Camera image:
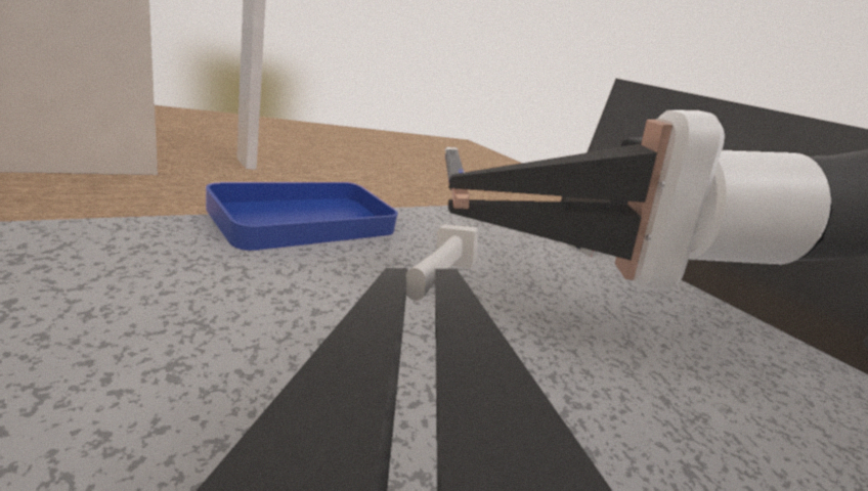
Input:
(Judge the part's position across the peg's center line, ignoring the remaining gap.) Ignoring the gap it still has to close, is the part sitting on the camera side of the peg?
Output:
No
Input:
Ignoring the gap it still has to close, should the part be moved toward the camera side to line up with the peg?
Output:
Yes
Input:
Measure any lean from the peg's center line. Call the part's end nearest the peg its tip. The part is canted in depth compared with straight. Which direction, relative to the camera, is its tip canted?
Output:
Away from the camera
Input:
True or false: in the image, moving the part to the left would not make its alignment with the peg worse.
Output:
False
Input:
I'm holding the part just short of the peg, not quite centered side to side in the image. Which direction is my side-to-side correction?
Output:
Rightward.
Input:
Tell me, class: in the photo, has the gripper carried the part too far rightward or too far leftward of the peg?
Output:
It has carried it too far leftward.
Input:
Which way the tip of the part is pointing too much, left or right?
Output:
It points too much to the right.
